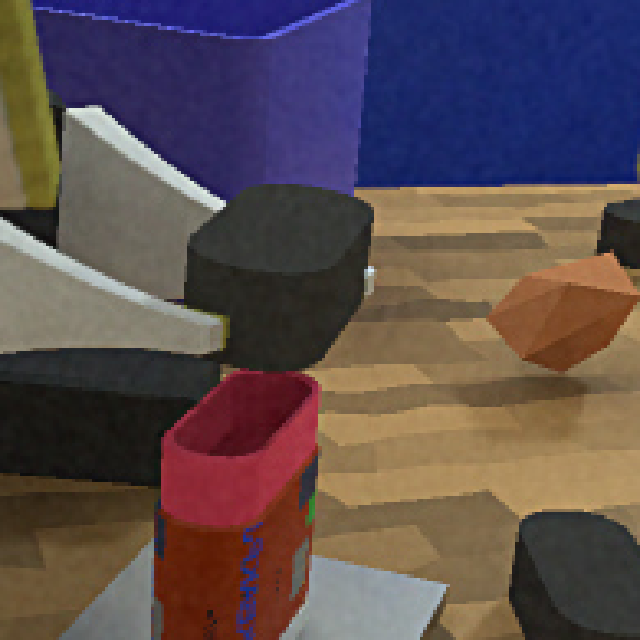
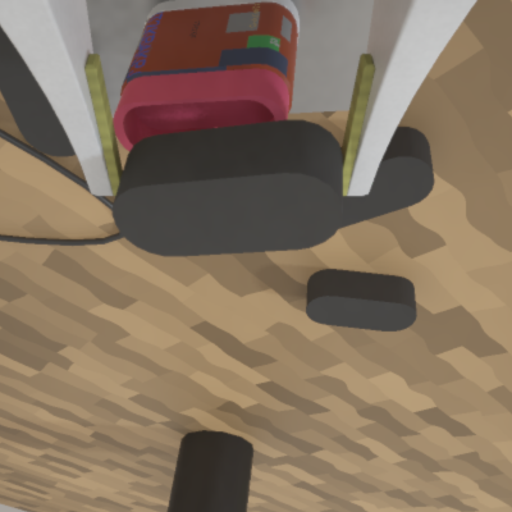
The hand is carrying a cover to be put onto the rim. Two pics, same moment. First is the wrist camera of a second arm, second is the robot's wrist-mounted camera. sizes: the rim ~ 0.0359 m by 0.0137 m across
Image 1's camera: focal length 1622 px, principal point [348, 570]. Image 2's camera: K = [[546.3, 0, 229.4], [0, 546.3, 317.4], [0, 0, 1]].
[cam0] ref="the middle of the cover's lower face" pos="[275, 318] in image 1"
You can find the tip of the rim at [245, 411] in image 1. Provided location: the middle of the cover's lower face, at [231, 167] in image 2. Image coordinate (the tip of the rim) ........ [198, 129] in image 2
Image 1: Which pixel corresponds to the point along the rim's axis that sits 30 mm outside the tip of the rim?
[258, 195]
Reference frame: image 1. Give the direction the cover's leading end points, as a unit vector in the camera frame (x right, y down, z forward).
[-0.13, 0.87, 0.48]
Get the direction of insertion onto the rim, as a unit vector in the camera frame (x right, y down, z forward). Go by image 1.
[-0.09, 0.88, 0.47]
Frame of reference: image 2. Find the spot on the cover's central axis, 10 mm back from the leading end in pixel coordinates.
[226, 206]
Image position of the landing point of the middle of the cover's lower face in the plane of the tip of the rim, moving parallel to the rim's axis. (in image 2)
[238, 130]
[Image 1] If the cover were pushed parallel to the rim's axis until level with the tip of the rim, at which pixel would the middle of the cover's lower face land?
[270, 393]
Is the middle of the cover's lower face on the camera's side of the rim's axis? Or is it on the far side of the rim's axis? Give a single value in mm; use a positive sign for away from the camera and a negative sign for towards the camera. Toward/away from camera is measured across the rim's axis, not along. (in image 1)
7.4
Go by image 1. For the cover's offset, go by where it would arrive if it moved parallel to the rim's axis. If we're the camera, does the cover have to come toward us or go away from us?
toward us
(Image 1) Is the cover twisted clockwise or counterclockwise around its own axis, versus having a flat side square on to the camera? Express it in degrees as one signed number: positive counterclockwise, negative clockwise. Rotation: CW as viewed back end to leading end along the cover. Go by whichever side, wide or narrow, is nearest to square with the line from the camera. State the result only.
-13
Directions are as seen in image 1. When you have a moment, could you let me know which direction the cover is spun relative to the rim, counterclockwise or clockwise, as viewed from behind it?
Counterclockwise
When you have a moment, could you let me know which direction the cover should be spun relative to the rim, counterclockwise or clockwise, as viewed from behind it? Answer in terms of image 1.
Clockwise
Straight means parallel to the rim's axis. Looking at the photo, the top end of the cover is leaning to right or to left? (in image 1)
right
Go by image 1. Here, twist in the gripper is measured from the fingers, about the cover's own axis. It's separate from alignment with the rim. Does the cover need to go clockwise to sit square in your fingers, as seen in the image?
Yes
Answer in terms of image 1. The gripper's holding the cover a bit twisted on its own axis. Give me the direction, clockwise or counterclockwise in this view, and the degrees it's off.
Counterclockwise, 13°
